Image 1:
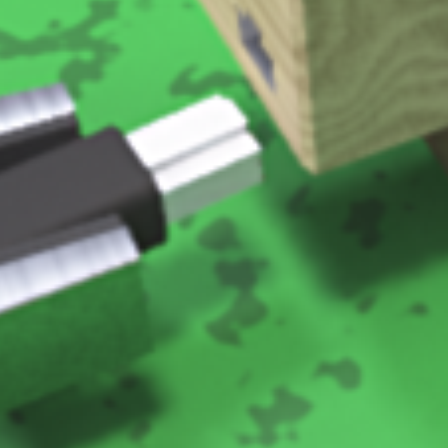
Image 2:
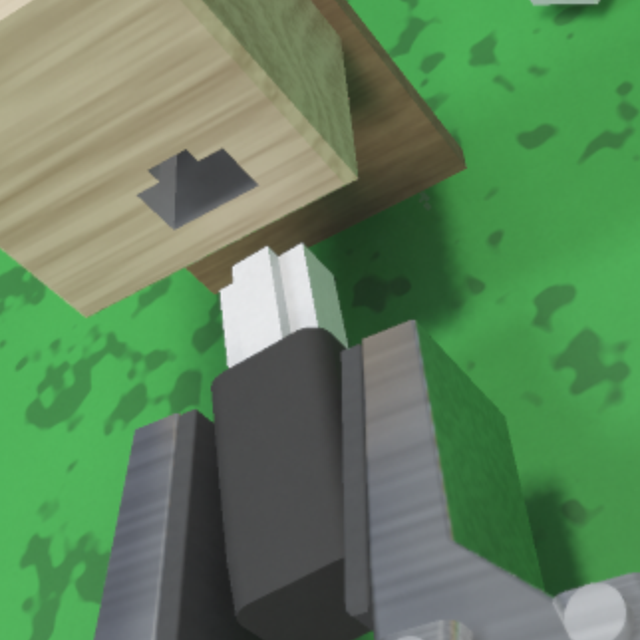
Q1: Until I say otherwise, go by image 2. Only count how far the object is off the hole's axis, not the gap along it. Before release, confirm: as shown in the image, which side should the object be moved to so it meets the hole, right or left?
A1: Left
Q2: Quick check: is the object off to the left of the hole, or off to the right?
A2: It's off to the right.
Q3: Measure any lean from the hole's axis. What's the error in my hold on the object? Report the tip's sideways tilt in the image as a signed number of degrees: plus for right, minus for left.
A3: -4°
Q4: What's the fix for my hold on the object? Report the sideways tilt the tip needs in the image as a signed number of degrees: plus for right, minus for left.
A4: 4°
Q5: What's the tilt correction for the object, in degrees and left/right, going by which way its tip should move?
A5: 4° right
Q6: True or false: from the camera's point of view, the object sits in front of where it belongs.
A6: False
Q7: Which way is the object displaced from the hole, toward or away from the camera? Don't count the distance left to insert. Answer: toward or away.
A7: away
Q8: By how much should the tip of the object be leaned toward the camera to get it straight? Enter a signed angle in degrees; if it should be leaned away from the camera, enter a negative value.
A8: 3°
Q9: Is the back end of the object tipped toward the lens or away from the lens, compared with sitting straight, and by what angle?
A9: Toward the lens, 3°
